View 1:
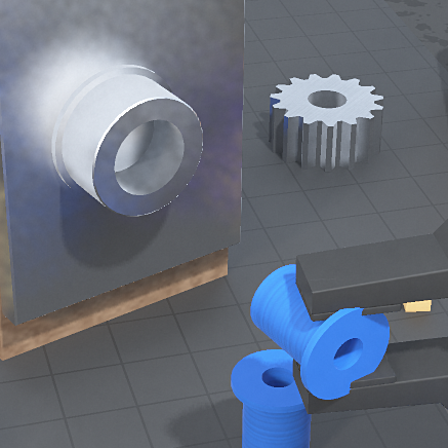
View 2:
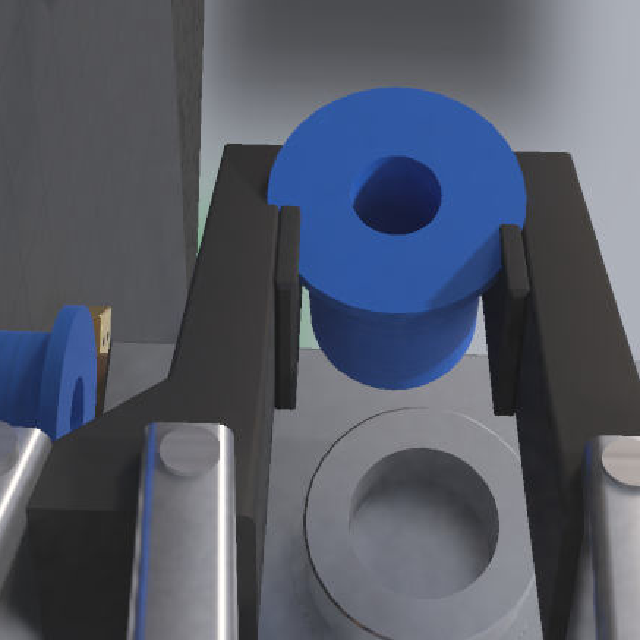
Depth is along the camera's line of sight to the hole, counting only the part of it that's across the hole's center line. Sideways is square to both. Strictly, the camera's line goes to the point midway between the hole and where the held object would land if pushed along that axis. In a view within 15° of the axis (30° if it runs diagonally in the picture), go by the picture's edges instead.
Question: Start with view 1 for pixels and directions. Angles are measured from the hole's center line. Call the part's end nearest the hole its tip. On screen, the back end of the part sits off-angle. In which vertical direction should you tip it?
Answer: Up

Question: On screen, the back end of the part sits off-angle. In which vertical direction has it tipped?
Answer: Down

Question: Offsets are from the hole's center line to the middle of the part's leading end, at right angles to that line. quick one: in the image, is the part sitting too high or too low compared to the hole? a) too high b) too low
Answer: b

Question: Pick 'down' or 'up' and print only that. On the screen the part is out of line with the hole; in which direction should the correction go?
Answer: up
